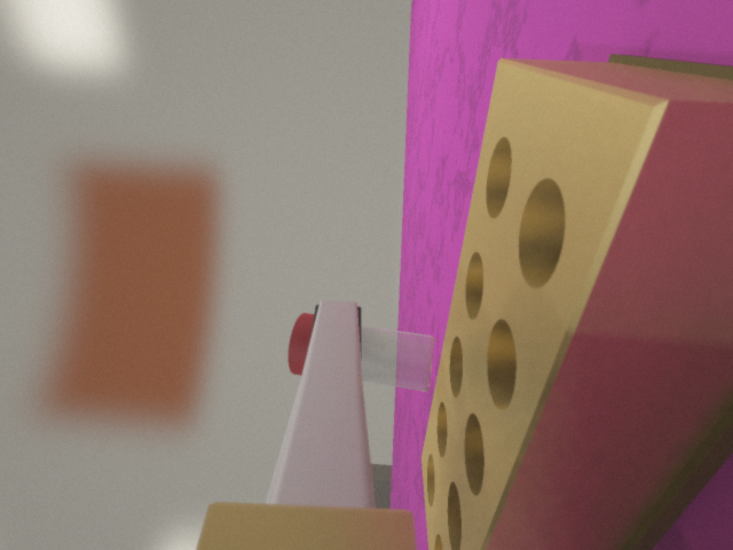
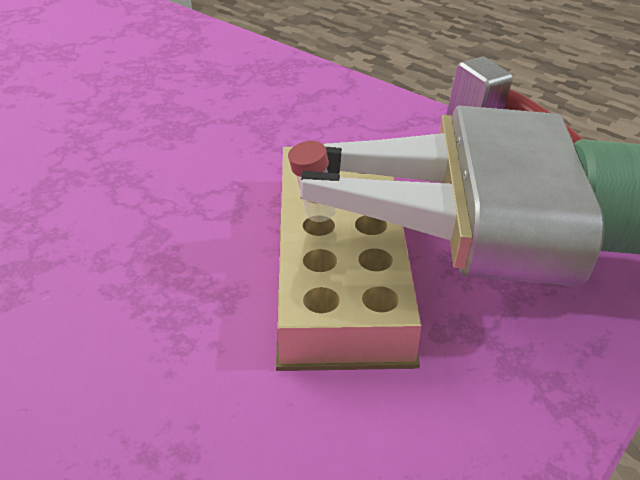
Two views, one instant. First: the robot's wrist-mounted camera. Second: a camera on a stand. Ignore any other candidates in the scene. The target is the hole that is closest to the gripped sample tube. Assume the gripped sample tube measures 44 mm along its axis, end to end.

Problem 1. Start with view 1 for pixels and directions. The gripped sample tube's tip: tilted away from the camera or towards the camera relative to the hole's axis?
Towards

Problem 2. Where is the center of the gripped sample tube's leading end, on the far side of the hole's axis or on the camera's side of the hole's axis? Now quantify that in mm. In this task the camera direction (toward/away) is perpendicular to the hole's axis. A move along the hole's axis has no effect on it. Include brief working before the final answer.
View 1: tip at [431, 363], hole at [455, 366]
View 2: tip at [321, 212], hole at [318, 225]
Let g be the gap along the axis, d the offset away from view 1's camera, and s the offset downward in view 1
s ≈ -0.3 mm
In view 1 it looks 7.4 mm out along the axis: 0.98 g + 0.21 d = 7.4
In view 2 it looks 1.4 mm across the axis (right is positive): -0.71 d + 0.7 s = 1.4
Solving: g = 8.0 mm, d = -2.3 mm
Answer: Camera's side, 2.3 mm

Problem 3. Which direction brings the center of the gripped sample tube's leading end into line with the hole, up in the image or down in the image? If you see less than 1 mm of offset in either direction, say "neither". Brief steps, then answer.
Tip at [431, 363], hole at [455, 366]
Gap along the axis ≈ 8.0 mm
Pushed straight in, it lands at [457, 365]
Its miss has a component of 1.0 px up in the image
Scale that way ≈ 3.23 px/mm
Offset = 1.0 / 3.23 = 0.3 mm
Answer: neither
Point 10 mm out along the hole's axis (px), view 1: [424, 364]
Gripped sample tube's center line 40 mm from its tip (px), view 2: [308, 158]
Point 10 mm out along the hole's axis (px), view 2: [318, 211]
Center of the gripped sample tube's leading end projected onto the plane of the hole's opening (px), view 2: [321, 223]

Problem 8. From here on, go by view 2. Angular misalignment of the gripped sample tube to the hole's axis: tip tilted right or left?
Right
